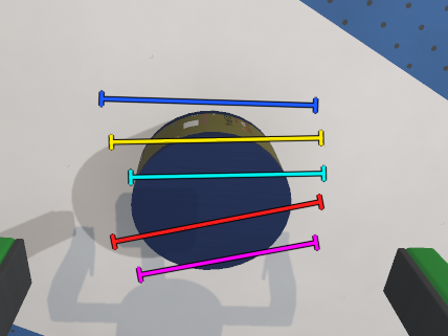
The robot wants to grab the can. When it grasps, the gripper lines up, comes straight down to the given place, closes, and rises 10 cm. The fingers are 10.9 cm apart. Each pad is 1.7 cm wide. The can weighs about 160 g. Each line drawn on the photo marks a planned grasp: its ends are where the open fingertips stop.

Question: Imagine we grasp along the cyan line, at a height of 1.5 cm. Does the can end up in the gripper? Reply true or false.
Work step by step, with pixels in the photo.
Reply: Open fingertips: (130, 177) and (323, 173)
Way in: clear.
The fingers overlap it by 2.0 cm from their tips.
Width at the pads: 8.4 cm
Once gripped, the pads press on it head-on.
Weight: about 160 g
Center of mass: (209, 191), 0.9 cm horizontally from the middle of where it's gripped
The pads can hold that.
Answer: true
